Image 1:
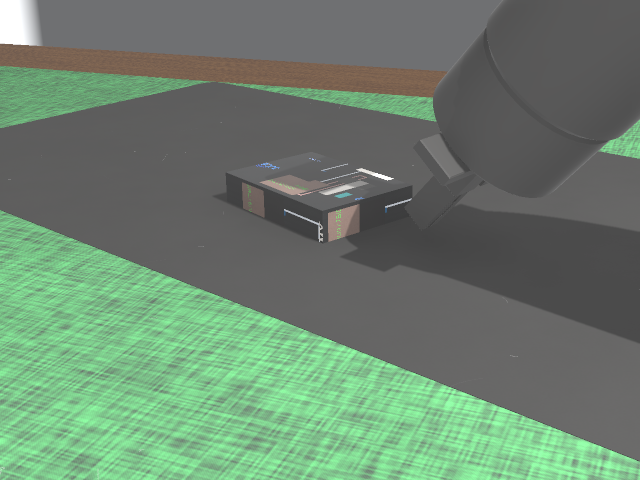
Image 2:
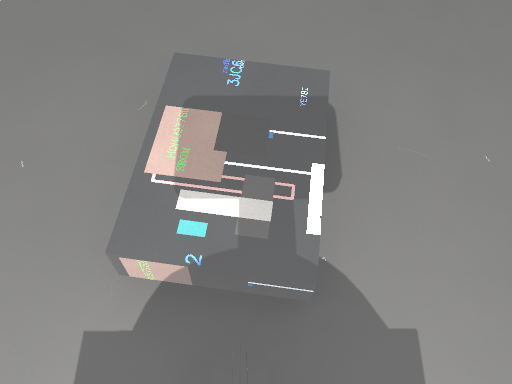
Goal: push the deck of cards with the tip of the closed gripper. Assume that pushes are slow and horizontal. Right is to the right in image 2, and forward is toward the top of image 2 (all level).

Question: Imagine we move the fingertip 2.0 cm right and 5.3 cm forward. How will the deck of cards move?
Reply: It slides, and turns counterclockwise by about 30° (seen from above).
